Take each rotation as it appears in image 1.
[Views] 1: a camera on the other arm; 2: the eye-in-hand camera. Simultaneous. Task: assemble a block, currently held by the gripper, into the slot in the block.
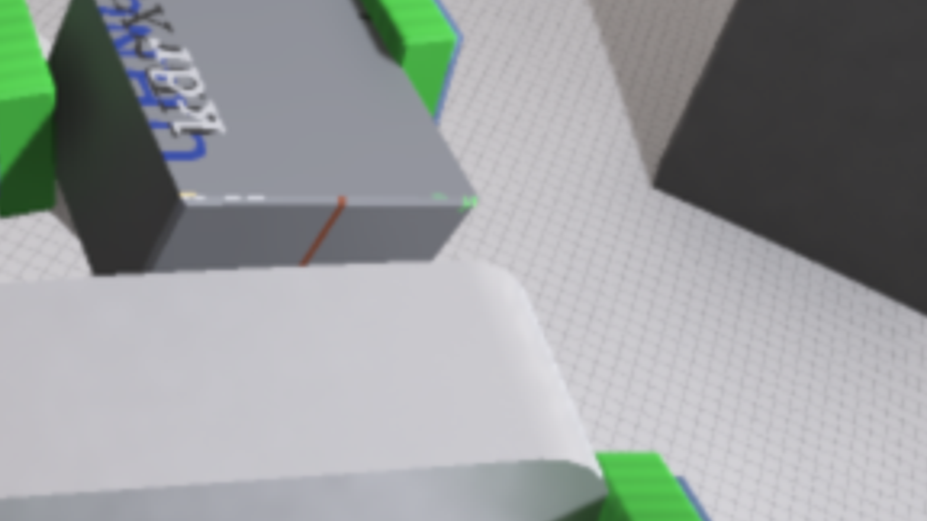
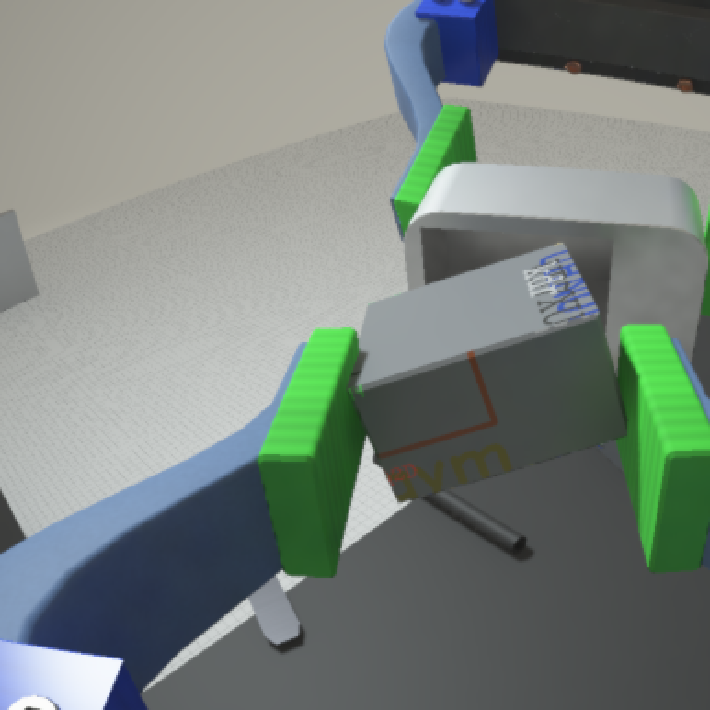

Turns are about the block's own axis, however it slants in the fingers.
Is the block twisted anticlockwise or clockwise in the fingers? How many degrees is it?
17 degrees clockwise
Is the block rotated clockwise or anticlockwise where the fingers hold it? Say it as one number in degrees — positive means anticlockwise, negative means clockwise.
-17
